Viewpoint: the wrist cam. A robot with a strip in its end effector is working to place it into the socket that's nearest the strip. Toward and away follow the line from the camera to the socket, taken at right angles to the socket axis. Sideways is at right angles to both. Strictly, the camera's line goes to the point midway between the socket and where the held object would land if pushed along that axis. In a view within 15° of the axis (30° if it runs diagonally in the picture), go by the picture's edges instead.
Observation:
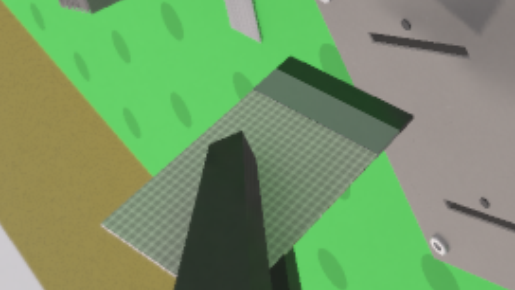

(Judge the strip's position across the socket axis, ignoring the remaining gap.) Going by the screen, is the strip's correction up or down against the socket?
The correction is down on the screen.
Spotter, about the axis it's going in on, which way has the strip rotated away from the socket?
Clockwise
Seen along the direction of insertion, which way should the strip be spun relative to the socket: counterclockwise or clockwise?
It should be spun counterclockwise.
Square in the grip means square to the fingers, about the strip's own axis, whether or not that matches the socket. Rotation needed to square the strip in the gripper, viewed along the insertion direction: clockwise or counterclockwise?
Counterclockwise
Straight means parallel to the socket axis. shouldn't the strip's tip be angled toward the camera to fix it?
yes
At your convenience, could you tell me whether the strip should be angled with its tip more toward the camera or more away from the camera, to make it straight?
Toward
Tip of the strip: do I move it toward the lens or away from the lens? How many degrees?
Toward the lens, 11°
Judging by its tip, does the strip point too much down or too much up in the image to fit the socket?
up
